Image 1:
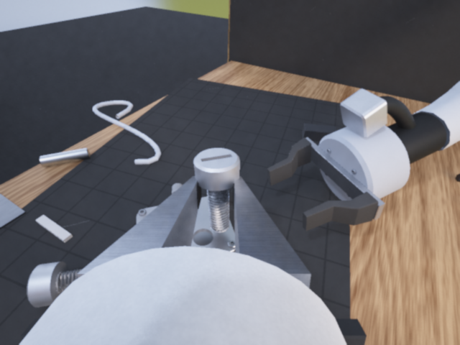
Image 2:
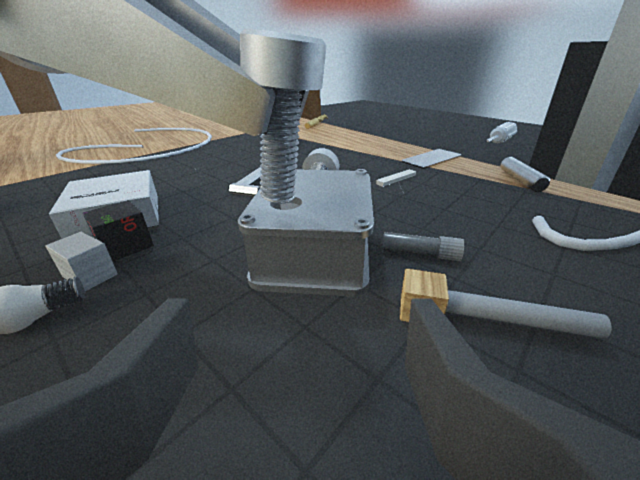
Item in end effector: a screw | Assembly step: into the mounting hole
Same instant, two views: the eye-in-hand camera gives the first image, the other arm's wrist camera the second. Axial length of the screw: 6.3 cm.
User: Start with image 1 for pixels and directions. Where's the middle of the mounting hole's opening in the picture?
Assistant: (203, 236)
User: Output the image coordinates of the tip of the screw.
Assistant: (219, 225)
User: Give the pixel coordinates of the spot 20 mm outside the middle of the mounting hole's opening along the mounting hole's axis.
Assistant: (202, 221)
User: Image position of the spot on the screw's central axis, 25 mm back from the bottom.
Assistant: (218, 201)
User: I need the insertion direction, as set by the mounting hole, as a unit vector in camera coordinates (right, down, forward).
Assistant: [-0.03, 0.76, 0.65]
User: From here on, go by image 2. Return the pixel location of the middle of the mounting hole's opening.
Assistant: (286, 202)
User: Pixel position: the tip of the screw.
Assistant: (277, 195)
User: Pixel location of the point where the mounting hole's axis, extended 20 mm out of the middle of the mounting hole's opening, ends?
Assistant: (283, 164)
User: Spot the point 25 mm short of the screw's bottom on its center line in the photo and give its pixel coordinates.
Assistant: (279, 140)
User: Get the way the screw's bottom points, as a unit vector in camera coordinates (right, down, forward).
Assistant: [-0.12, 0.86, 0.50]
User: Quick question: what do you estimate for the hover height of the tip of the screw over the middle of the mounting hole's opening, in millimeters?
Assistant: 10.0 mm
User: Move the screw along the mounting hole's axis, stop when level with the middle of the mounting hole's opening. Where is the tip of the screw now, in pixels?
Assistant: (279, 215)
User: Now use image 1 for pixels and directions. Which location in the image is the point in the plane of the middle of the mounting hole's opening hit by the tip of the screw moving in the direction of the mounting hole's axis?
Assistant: (219, 233)
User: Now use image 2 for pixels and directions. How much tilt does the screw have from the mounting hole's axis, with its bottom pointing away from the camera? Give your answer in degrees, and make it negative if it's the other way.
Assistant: 2
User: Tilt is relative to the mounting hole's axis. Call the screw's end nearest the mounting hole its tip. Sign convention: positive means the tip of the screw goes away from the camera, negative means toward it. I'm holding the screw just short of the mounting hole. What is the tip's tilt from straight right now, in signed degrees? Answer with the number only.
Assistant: 2
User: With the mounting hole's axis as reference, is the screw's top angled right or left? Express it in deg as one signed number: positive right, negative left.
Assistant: 7
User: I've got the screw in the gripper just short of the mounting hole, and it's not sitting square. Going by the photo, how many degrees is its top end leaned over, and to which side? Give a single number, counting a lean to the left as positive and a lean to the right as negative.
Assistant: -7°
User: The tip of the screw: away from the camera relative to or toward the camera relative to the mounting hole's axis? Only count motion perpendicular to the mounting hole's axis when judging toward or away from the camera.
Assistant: toward
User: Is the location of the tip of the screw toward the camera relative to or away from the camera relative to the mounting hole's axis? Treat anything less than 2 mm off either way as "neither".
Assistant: toward
